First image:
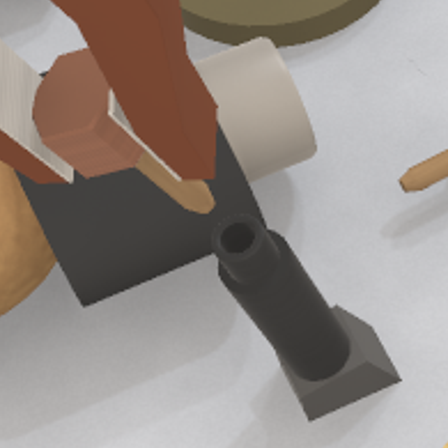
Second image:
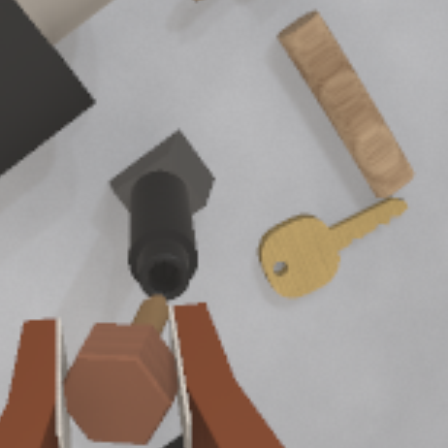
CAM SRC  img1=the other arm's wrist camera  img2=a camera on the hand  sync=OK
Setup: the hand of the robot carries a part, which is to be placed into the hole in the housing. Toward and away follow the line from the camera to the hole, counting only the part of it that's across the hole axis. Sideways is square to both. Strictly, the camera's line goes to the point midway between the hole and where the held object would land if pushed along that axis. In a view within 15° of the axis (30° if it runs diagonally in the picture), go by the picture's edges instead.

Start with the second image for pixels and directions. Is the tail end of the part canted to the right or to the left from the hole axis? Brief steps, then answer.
Tip at [158, 302]
30 mm back along its center line: [116, 393]
If it were straight, that would be at [161, 393]
The difference has a component of 45.6 px to the left
At about 6.69 px/mm, that's 45.6 / 6.69 = 6.8 mm
Its tail end leans asin(6.8 / 30) = 13° that way, so its tip points to the right
Final answer: Left
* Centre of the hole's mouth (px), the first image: [236, 236]
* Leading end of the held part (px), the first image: [206, 205]
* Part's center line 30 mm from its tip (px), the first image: [83, 99]
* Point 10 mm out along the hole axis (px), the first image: [213, 205]
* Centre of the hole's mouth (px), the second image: [164, 278]
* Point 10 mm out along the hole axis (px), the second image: [165, 302]
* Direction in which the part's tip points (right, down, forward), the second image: [0.32, -0.40, 0.86]
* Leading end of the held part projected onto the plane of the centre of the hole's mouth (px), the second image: [157, 279]
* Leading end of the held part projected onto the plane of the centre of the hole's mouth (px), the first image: [229, 237]

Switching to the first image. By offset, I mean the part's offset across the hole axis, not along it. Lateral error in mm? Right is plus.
-1.0 mm

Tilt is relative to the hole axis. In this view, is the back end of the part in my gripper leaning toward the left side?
Yes

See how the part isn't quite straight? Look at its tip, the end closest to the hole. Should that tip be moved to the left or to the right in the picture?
Left
